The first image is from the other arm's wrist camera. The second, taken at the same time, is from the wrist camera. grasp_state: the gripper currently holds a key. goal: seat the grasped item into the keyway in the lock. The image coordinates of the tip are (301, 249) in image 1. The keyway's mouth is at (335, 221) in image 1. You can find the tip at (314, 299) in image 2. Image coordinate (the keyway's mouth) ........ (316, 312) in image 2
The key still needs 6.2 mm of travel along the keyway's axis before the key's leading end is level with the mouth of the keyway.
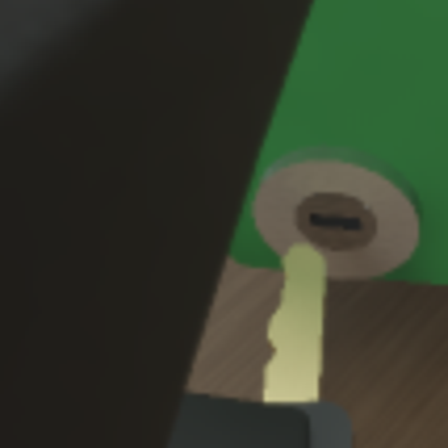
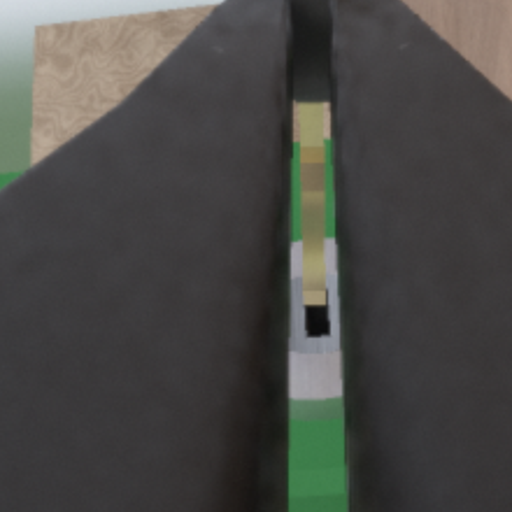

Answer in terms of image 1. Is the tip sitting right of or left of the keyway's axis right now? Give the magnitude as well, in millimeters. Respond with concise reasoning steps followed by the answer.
Tip at (301, 249), keyway at (335, 221)
Gap along the axis ≈ 6.2 mm
Pushed straight in, it lands at (309, 220)
Its miss has a component of 25.6 px left
Scale that way ≈ 5.97 px/mm
Offset = 25.6 / 5.97 = 4.3 mm
=> 4.3 mm left

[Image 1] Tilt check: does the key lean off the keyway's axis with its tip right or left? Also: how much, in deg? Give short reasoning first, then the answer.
Tip at (301, 249)
20 mm back along its center line: (293, 362)
If it were straight, that would be at (270, 353)
The difference has a component of 24.1 px right
At about 6.66 px/mm, that's 24.1 / 6.66 = 3.6 mm
Its rear end leans asin(3.6 / 20) = 10° that way, so its tip points left
=> 10° left

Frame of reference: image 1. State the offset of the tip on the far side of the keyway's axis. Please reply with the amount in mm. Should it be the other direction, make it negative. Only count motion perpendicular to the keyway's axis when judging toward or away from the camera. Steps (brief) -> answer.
Image 1: tip at (301, 249), keyway at (335, 221)
Image 2: tip at (314, 299), keyway at (316, 312)
Let g be the gap along the axis, d the offset away from image 1's camera, and s the offset to the right in image 1
s ≈ -4.3 mm
In image 1 it looks 5.5 mm out along the axis: 0.76 g + 0.66 d + 0.01 s = 5.5
In image 2 it looks -0.1 mm across the axis (right is positive): 0.96 d + 0.3 s = -0.1
Solving: g = 6.2 mm, d = 1.2 mm
=> 1.2

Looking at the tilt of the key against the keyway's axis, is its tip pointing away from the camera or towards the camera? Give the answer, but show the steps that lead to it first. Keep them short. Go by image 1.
If it were straight, the key would be seen about 50° from end-on
It's seen about 54° from end-on
Its rear end leans 54 - 50 = 4° away from the camera, so its tip points towards the camera
=> Towards
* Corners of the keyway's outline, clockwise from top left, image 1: (310, 213), (360, 217), (361, 230), (311, 226)
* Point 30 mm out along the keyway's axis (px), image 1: (293, 377)
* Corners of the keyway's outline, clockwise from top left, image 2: (303, 289), (327, 287), (331, 336), (305, 338)
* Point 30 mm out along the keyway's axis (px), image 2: (287, 109)
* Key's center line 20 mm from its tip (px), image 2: (312, 144)
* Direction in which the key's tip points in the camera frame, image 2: [0.05, 0.93, 0.37]
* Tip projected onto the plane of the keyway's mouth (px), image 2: (320, 338)

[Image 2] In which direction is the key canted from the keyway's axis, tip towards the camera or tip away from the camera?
Towards

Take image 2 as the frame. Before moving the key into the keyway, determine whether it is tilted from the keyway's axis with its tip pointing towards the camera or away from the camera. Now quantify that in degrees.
9° towards
